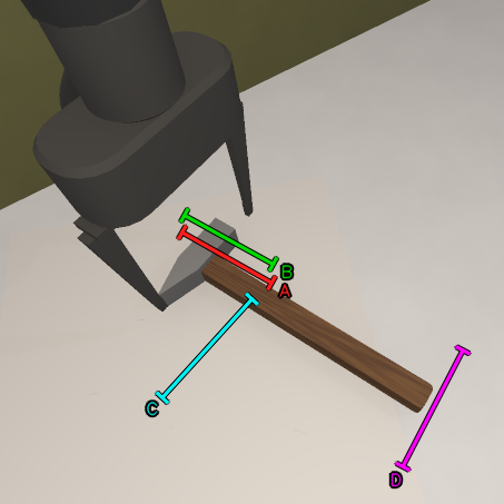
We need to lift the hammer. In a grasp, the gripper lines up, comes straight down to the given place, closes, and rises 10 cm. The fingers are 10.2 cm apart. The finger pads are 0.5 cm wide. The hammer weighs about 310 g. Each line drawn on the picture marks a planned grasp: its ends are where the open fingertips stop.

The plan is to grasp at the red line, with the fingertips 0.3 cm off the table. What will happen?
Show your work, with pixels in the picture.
Open fingertips: [182, 232] and [271, 282]
Way in: clear.
The fingers overlap it by 1.9 cm from their tips.
Width at the pads: 2.2 cm
Once gripped, the pads press on it about 5° from head-on.
Weight: about 310 g
Center of mass: [216, 266], 2.2 cm horizontally from the middle of where it's gripped
The pads can hold that.
Answer: It's held firmly, and lifts cleanly.
